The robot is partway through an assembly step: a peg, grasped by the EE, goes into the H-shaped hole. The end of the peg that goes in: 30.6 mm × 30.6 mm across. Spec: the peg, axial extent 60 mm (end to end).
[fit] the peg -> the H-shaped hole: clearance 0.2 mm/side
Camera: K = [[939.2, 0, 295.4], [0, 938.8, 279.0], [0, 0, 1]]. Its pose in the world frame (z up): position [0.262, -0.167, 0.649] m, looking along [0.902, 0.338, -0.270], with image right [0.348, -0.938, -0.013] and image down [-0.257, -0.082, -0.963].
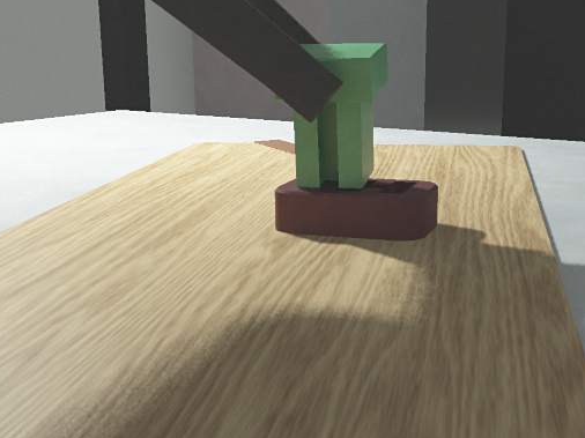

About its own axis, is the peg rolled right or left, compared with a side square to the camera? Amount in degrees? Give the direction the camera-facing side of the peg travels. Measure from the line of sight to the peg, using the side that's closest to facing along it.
left, 12 degrees

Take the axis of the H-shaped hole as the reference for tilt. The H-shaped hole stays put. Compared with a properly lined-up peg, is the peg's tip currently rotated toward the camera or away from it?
The tip is rotated 7° away from the camera.

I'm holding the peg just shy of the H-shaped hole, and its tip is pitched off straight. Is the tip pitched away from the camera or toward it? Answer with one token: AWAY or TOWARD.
AWAY

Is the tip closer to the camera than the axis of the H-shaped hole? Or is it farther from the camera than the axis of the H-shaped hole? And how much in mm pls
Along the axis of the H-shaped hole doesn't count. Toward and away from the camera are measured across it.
Unclear from this view: somewhere between 3 mm closer and 10 mm farther. I'd look again from closer, or from another side.

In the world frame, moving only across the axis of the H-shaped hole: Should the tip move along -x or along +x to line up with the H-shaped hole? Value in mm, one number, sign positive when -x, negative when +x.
-1

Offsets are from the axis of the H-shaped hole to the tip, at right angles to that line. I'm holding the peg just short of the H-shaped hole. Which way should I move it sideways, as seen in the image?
Right.

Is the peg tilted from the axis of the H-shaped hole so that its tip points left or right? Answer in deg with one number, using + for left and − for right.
-2

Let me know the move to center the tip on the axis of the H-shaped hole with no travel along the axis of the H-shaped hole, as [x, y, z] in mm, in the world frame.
[0.6, -19.8, 0.0]

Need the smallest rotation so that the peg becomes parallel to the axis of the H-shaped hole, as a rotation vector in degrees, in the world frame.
[0, 7, 0]

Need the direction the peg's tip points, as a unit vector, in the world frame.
[0.12, 0.01, -0.99]
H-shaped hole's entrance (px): (377, 186)
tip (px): (336, 180)
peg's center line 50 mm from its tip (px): (332, 73)
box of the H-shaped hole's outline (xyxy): [335, 179, 417, 193]
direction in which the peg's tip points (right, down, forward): [0.05, 0.92, 0.38]
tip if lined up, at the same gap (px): (377, 182)
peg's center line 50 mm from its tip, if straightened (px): (336, 71)
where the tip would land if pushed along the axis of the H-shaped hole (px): (336, 184)
